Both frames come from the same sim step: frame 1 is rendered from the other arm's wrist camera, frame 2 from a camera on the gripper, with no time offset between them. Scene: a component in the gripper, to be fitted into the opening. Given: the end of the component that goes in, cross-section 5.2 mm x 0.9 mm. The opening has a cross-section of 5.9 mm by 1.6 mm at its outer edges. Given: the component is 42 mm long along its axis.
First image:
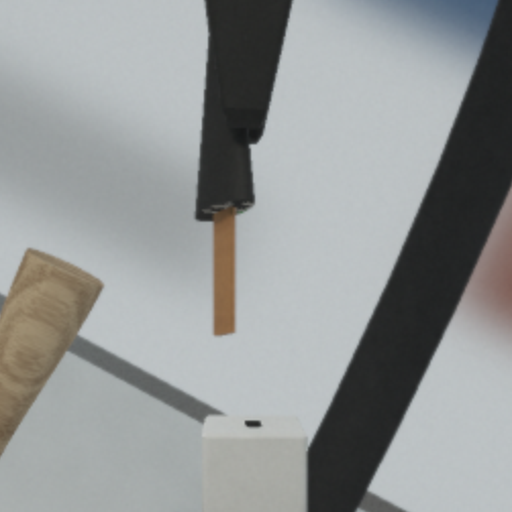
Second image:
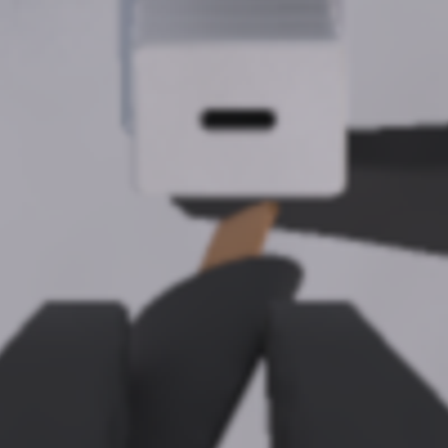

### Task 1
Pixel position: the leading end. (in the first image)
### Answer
(224, 334)
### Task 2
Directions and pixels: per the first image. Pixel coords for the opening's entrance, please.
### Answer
(253, 423)
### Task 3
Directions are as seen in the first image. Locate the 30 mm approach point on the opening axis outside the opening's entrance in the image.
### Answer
(254, 189)
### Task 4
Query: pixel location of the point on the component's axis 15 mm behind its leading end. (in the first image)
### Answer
(224, 219)
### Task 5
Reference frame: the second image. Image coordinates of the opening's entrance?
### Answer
(238, 119)
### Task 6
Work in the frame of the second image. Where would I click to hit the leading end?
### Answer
(245, 217)
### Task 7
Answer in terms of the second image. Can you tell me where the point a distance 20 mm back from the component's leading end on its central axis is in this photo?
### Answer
(205, 331)
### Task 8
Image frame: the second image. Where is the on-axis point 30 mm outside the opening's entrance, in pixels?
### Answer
(248, 265)
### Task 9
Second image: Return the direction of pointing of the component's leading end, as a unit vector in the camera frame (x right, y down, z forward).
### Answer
[0.16, -0.18, 0.97]
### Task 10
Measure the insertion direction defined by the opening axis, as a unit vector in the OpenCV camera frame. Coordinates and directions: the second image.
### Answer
[0.01, -0.17, 0.99]
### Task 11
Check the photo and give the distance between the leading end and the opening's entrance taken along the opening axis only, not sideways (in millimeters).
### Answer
11.5 mm
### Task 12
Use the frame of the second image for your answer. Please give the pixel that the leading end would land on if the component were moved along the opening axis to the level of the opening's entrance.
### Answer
(242, 165)
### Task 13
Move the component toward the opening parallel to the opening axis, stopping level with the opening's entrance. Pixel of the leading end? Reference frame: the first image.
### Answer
(223, 424)
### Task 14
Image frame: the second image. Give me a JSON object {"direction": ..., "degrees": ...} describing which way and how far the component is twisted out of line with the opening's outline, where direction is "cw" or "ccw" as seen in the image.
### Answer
{"direction": "ccw", "degrees": 29}
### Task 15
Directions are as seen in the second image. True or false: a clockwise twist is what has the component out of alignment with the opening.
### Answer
False
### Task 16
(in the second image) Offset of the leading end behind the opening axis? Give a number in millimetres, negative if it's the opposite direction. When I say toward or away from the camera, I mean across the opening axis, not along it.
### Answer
3.8
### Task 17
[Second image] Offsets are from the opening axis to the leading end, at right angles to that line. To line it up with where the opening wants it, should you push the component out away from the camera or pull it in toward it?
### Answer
Pull in
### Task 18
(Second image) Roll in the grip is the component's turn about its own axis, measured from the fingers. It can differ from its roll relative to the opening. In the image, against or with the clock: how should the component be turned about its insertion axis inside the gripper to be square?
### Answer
with the clock
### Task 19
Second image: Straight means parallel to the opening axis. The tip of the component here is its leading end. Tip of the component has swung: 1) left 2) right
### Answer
2
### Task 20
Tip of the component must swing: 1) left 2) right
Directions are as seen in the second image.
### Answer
1
